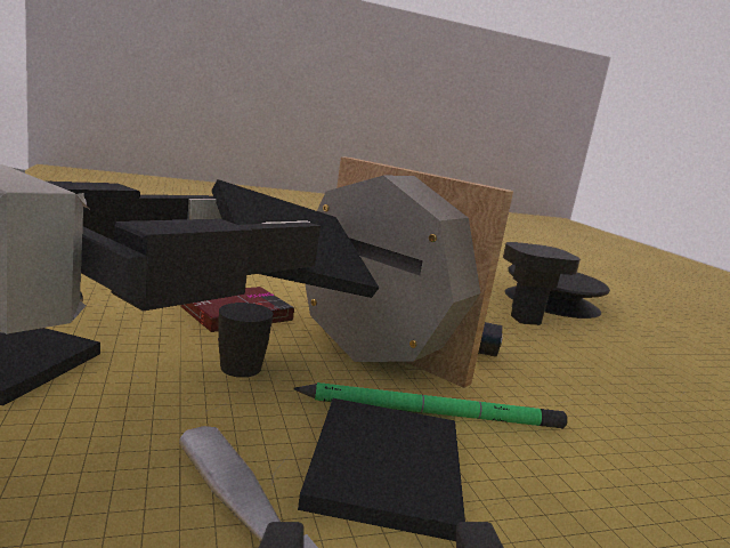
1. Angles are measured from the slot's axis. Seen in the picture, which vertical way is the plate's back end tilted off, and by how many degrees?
Up, 18.9°
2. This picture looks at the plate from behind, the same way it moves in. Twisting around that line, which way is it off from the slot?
Clockwise.
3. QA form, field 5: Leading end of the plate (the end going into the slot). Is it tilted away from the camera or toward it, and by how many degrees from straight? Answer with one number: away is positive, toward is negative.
-10.1°
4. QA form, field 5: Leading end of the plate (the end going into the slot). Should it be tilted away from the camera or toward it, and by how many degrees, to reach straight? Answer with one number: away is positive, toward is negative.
10.1°
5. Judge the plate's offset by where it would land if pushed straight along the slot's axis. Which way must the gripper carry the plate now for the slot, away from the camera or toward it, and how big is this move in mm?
Toward the camera, 3.2 mm.
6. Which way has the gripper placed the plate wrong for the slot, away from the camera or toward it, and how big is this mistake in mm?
Away from the camera, 3.2 mm.
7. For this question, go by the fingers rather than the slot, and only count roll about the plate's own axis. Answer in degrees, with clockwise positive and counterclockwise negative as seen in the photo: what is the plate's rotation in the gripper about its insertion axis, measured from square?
+27.8°
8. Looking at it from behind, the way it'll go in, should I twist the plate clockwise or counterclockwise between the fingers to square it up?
counterclockwise
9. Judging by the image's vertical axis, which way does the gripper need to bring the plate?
Down
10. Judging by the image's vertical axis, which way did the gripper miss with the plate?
Up
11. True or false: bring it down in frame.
True
